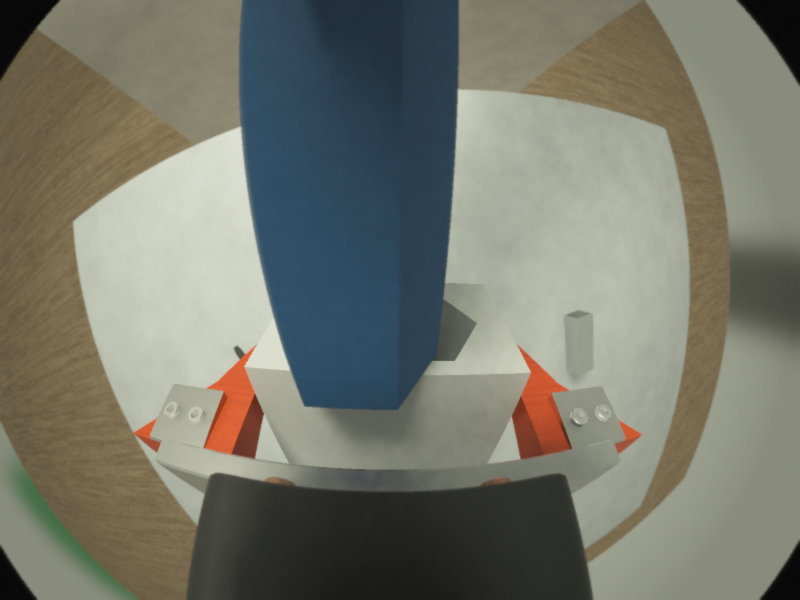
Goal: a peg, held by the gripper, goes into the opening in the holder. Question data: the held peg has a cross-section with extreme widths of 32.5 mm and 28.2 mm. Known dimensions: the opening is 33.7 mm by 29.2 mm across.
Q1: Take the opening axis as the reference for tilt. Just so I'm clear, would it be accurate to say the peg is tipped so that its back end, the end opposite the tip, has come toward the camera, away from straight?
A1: Yes

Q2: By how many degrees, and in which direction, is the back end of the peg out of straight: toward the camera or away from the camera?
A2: 2°, toward the camera

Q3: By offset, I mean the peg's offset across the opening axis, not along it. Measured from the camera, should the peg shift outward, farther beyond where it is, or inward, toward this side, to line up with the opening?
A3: Outward

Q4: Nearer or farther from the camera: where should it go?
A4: farther

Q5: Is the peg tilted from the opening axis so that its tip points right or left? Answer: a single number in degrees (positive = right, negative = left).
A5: 1

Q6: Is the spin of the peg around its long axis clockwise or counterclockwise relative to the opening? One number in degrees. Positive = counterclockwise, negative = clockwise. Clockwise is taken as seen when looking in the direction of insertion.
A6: 0

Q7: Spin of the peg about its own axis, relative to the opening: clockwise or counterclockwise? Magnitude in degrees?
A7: 0°

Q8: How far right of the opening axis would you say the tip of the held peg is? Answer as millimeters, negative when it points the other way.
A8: -12.2

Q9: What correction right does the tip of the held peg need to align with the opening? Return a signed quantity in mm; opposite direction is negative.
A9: 12.2

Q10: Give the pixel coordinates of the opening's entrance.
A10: (412, 322)

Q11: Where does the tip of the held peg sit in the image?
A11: (357, 354)

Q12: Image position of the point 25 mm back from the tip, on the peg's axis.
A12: (347, 235)

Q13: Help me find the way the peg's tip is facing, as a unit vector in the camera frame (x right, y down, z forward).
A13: [-0.01, 0.83, 0.56]

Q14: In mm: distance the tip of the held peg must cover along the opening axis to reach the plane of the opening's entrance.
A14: 1.6 mm

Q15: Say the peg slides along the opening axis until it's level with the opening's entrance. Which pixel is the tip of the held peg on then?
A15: (358, 359)

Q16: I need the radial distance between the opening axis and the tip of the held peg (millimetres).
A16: 18.9
